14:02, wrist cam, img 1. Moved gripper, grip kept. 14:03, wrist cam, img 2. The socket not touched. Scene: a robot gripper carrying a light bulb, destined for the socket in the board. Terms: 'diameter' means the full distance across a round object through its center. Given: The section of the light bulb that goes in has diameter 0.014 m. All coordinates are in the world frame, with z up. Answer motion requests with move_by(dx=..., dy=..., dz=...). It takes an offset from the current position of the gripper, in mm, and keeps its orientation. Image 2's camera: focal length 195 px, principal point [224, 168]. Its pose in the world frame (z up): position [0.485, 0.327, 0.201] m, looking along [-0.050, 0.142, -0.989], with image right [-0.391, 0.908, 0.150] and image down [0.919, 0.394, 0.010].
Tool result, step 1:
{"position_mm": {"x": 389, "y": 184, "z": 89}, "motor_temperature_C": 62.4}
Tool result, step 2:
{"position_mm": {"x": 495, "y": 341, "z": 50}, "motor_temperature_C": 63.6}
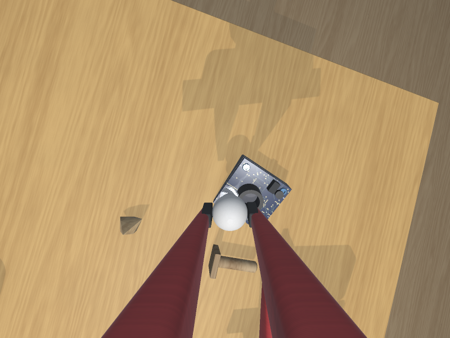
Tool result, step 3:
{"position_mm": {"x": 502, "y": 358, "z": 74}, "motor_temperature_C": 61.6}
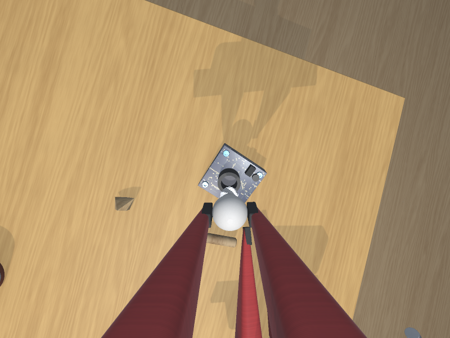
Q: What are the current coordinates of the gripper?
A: {"x": 502, "y": 358, "z": 74}
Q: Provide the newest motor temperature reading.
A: 61.6 C
